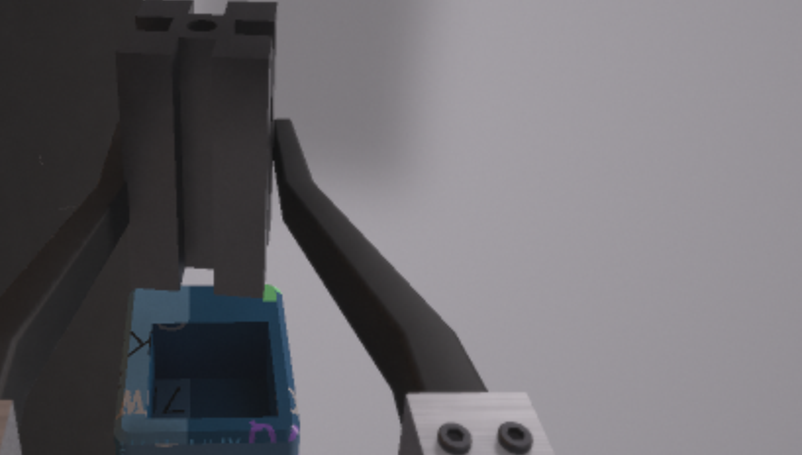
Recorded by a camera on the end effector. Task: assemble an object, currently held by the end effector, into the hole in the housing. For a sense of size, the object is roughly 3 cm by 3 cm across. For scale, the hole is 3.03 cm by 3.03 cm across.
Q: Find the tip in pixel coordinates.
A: x=205, y=250
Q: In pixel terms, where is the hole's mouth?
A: x=211, y=366
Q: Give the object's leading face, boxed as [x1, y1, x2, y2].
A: [131, 210, 271, 298]
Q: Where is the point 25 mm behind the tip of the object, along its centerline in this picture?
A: x=204, y=162
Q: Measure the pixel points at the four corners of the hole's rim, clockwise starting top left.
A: x=152, y=323, x=268, y=321, x=278, y=416, x=145, y=419
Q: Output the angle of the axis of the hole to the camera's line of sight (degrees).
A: 44
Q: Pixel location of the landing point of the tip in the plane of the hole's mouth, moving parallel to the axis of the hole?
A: x=207, y=335
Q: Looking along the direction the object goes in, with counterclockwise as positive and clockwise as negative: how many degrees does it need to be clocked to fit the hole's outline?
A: 8°
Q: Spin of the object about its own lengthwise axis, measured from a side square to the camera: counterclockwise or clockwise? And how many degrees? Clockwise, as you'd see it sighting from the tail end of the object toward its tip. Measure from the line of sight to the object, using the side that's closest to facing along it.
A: 8° clockwise
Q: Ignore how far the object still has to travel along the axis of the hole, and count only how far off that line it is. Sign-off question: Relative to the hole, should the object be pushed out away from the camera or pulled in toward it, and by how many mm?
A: In toward the camera, 10.6 mm
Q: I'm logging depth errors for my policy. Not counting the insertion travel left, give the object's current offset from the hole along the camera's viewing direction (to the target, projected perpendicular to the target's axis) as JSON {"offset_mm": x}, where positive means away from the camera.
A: {"offset_mm": 10.6}
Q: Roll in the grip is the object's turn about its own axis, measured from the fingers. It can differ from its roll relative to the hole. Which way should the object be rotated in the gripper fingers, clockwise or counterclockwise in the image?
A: Counterclockwise
